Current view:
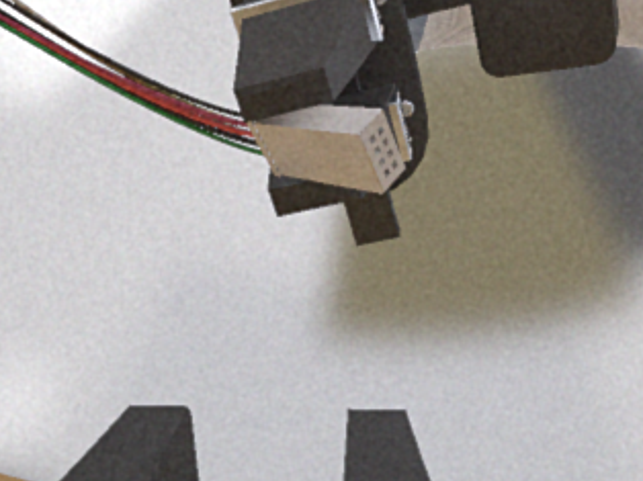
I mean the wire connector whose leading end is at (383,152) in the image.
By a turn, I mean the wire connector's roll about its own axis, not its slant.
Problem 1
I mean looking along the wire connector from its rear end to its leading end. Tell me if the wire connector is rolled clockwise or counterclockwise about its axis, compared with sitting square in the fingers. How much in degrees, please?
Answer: clockwise, 13 degrees
